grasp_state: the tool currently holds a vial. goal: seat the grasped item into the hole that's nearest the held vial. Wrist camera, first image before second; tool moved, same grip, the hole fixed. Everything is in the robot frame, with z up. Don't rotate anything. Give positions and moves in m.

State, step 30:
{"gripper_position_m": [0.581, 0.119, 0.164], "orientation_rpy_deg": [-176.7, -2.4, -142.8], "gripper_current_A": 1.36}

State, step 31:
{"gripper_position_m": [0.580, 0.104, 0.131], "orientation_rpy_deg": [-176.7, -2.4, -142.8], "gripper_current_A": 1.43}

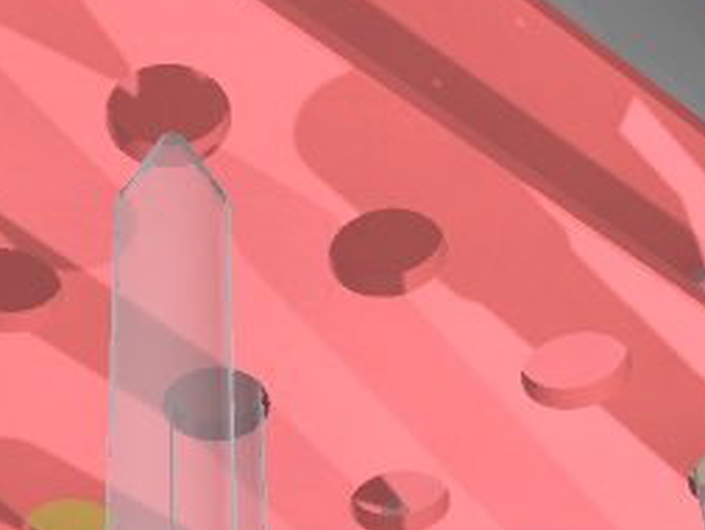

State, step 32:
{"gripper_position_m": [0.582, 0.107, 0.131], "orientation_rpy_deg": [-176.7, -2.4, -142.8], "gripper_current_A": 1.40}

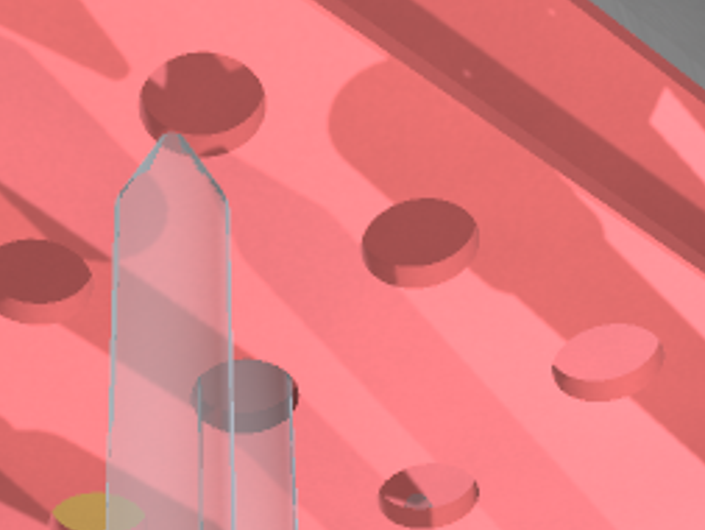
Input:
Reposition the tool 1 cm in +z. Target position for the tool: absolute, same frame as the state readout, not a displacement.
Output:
[0.582, 0.107, 0.141]
